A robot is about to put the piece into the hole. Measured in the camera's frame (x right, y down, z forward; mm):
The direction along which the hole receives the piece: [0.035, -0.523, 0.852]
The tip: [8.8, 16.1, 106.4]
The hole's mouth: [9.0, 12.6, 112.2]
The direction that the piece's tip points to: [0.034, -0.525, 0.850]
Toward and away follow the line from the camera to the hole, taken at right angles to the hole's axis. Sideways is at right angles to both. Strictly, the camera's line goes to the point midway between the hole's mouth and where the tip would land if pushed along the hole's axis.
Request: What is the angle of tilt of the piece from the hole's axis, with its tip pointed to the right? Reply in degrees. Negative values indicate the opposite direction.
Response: 0

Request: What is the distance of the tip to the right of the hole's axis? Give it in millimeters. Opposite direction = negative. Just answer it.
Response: +0.1

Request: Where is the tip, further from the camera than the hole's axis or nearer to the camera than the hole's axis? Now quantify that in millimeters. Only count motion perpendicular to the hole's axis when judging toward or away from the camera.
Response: 0.1 mm nearer
